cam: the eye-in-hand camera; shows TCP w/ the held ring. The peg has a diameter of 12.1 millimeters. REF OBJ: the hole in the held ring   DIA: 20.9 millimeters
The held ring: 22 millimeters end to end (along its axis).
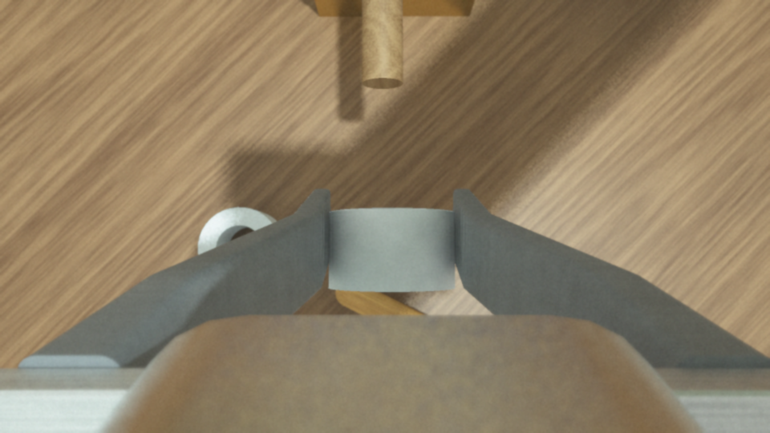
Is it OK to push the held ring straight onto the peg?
Yes. It's lined up and straight, so push it straight on.
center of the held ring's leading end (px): (391, 212)
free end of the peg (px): (382, 83)
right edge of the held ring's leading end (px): (454, 212)
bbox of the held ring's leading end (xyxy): [329, 208, 454, 215]
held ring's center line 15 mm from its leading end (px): (391, 263)
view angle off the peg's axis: 74 degrees
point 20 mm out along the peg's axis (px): (382, 151)
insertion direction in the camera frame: [0.00, -1.00, 0.06]
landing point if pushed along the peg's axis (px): (391, 84)
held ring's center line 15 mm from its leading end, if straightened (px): (392, 263)
